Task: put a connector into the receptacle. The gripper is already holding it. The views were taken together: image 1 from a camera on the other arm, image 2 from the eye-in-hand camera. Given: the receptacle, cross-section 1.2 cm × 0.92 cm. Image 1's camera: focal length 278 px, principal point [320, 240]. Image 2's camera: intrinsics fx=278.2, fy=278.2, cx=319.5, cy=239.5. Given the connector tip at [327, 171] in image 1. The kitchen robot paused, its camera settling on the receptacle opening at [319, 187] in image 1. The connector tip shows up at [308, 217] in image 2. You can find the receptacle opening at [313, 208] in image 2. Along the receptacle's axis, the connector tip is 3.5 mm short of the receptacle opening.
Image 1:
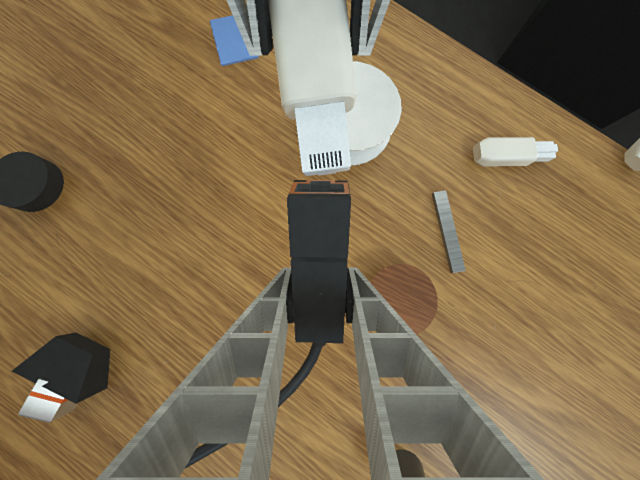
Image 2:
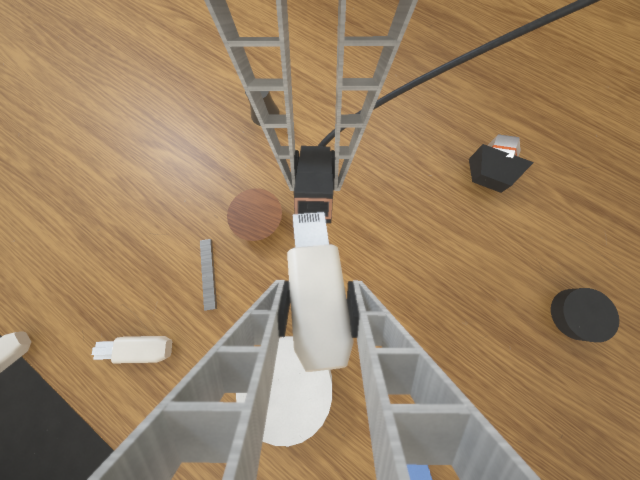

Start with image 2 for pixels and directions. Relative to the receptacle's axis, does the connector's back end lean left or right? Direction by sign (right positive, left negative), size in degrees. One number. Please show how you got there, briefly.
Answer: Tip at [308, 217]
50 mm back along its center line: [325, 360]
If it were straight, that would be at [300, 337]
The difference has a component of 27.8 px right
At about 3.77 px/mm, that's 27.8 / 3.77 = 7.4 mm
Its back end leans asin(7.4 / 50) = 9° that way, so its tip points left
So: 9

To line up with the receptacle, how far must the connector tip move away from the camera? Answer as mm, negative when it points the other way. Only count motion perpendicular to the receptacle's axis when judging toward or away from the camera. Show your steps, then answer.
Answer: Image 2: tip at [308, 217], receptacle at [313, 208]
Image 1: tip at [327, 171], receptacle at [319, 187]
Let g be the gap along the axis, d the offset away from image 2's camera, and s the offset to the right in image 2
s ≈ -1.6 mm
In image 2 it looks 3.5 mm out along the axis: 0.54 g + 0.84 d + 0.01 s = 3.5
In image 1 it looks 3.9 mm out along the axis: 0.95 g + 0.3 d + 0.02 s = 3.9
Solving: g = 3.5 mm, d = 1.9 mm
So: -1.9

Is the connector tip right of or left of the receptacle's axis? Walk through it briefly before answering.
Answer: Tip at [308, 217], receptacle at [313, 208]
Gap along the axis ≈ 3.5 mm
Pushed straight in, it lands at [308, 212]
Its miss has a component of 4.2 px left
Scale that way ≈ 2.6 px/mm
Offset = 4.2 / 2.6 = 1.6 mm
So: Left

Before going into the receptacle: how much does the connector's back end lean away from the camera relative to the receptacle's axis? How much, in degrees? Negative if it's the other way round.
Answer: 22

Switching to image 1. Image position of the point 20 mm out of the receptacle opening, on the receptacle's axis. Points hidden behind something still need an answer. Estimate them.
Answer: [319, 97]

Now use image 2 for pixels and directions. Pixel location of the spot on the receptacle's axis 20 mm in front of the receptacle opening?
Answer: [311, 241]

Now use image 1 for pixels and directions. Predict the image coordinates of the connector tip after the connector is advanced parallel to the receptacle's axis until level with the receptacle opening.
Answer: [326, 185]
